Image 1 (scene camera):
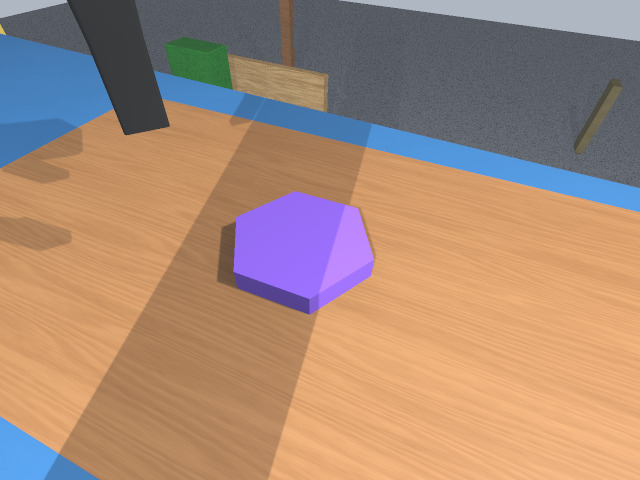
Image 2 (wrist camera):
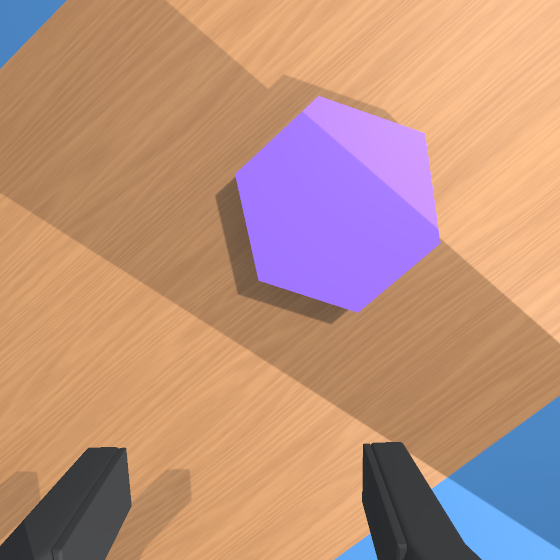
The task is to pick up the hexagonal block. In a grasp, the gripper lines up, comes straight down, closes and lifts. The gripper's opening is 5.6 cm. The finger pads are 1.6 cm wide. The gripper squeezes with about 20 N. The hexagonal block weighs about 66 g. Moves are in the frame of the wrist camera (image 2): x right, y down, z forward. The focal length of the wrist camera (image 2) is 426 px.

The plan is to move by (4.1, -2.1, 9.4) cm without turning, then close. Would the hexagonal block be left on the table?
Yes.

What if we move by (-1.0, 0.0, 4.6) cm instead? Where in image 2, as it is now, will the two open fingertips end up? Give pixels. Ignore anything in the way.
(147, 415) and (307, 412)

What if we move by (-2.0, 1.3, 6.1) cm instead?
(135, 435) and (280, 433)

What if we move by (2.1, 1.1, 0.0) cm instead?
(217, 522) and (450, 519)
